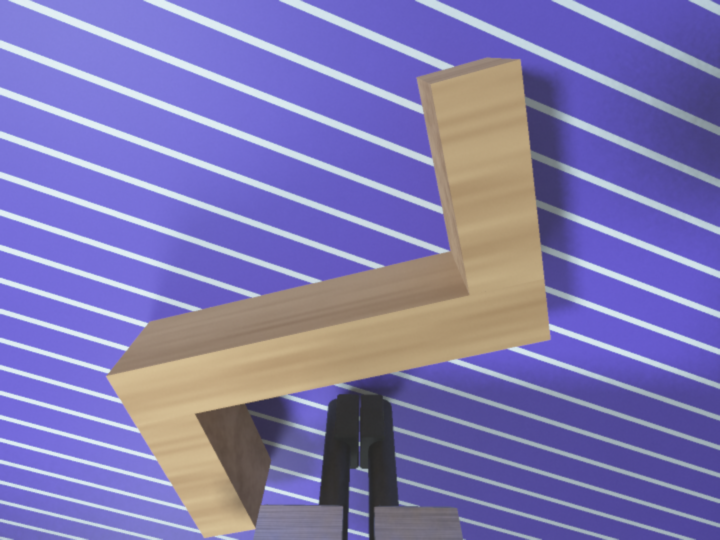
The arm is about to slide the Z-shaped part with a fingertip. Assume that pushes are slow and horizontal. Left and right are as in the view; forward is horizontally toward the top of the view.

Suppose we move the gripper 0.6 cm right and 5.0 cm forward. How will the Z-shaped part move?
It slides, and turns counterclockwise by about 10° (seen from above).

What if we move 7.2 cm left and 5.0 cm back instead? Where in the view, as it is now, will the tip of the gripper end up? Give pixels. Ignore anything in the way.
(140, 526)
